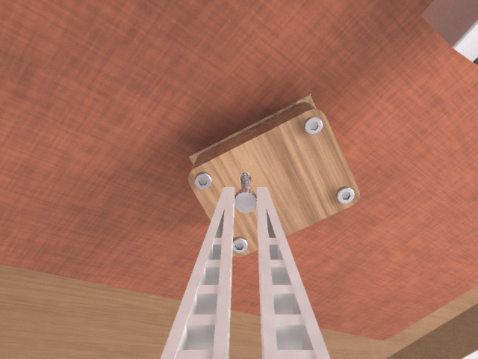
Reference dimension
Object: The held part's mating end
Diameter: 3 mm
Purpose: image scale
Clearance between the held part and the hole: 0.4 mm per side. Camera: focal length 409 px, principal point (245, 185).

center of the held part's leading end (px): (245, 175)
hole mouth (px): (245, 178)
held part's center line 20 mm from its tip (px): (245, 198)
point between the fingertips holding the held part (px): (245, 193)
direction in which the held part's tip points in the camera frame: [0.00, -0.39, 0.92]
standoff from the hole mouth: 7 mm
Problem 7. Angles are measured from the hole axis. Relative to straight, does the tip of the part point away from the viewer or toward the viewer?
toward
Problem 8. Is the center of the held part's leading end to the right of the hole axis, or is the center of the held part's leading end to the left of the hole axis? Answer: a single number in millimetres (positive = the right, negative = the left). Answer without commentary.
0
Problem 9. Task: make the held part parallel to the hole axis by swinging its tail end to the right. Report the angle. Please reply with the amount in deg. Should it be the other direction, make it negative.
+0.4
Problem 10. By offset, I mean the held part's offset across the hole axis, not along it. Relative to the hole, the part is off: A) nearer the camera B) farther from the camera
A
